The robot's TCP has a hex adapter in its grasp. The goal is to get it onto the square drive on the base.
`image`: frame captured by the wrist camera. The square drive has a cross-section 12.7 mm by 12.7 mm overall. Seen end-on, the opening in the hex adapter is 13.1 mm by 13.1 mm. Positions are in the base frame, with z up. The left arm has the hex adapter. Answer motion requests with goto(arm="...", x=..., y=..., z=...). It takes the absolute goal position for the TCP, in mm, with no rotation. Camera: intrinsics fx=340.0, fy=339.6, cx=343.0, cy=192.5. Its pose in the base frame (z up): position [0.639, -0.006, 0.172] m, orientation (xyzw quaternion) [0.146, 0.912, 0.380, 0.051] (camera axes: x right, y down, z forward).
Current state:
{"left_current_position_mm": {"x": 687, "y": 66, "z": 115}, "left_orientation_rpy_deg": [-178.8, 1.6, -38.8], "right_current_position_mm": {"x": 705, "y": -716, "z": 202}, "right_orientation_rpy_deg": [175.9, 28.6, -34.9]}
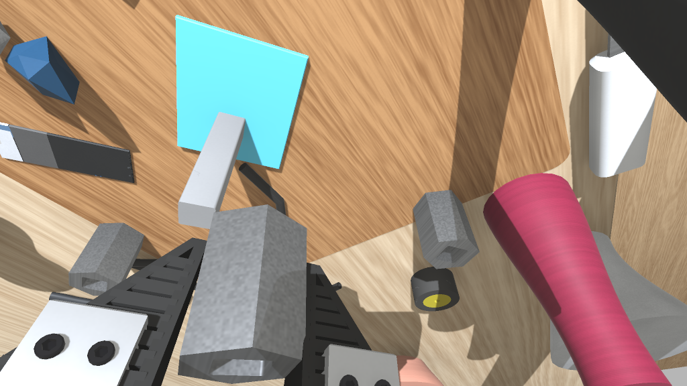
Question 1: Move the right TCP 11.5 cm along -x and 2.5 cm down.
goto(arm="right", x=590, y=-716, z=177)

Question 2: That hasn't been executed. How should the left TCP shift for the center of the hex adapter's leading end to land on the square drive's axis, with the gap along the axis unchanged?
goto(arm="left", x=717, y=70, z=115)
